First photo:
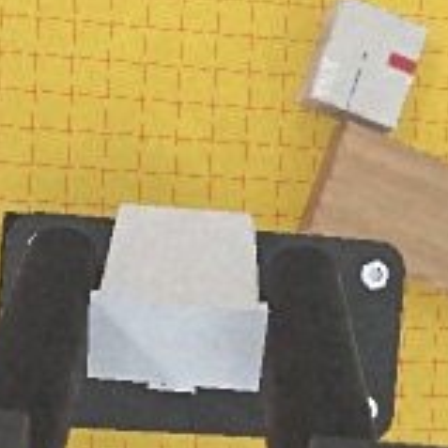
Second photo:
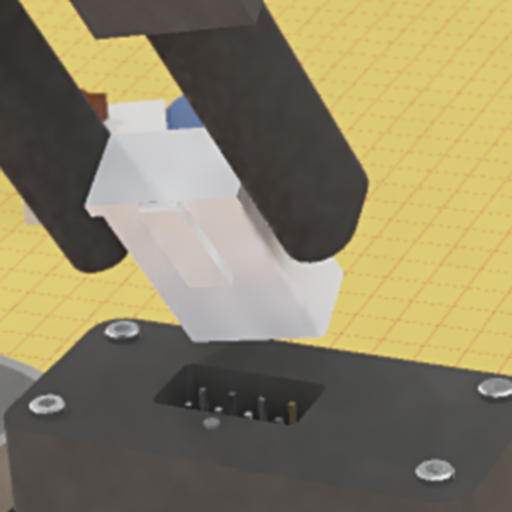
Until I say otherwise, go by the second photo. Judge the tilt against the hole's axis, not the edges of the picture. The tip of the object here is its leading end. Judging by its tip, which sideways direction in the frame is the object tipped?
Right

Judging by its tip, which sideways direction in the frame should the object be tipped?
Left

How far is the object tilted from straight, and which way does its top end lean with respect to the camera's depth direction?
22 degrees, top end toward the camera

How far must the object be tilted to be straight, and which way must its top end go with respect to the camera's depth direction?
22 degrees, top end away from the camera

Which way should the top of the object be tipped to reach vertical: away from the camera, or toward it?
away

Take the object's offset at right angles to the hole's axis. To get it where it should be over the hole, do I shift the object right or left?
left

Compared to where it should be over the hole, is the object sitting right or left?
right

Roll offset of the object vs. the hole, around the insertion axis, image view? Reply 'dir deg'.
ccw 3

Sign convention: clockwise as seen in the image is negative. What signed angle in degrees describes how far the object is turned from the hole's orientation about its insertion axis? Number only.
3

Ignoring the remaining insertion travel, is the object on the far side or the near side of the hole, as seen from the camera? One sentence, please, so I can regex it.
It is on the far side.

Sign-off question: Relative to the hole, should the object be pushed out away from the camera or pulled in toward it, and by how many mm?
In toward the camera, 11.2 mm

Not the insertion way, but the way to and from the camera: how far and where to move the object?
11.2 mm closer to the camera
